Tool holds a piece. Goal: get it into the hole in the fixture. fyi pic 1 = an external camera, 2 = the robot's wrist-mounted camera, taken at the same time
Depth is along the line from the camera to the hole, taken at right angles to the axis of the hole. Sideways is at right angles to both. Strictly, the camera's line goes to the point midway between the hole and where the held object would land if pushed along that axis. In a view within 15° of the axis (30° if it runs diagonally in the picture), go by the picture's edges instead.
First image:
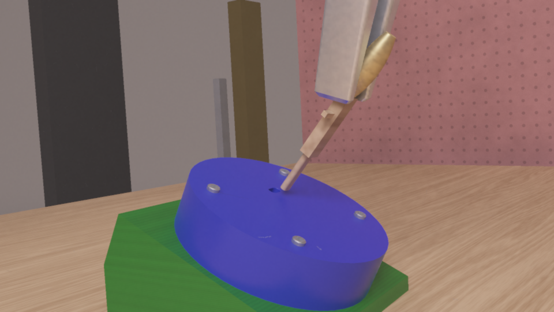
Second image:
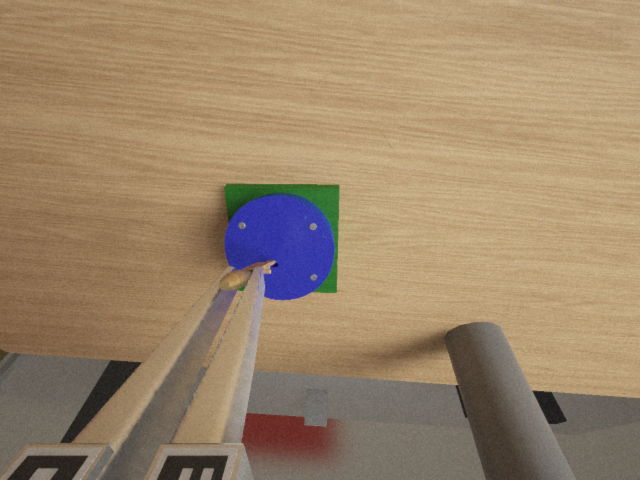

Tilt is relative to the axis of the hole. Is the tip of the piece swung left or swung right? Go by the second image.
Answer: It's swung right.

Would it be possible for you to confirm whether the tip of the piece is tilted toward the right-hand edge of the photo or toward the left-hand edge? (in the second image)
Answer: It is tilted toward the right-hand edge.

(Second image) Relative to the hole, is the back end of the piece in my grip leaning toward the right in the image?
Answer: No

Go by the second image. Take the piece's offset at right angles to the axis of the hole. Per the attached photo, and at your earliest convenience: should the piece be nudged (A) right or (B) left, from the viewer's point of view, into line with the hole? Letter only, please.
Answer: A

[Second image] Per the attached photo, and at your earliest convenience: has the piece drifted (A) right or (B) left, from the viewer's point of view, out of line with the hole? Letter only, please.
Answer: B

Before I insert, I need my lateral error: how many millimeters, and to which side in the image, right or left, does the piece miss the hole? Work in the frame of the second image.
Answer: 2.3 mm, left

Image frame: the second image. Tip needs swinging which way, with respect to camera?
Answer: Toward the camera.

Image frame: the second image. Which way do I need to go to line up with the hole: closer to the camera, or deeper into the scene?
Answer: Deeper into the scene.

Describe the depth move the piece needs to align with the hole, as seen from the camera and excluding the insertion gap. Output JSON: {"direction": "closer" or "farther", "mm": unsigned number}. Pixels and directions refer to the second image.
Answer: {"direction": "farther", "mm": 2.4}
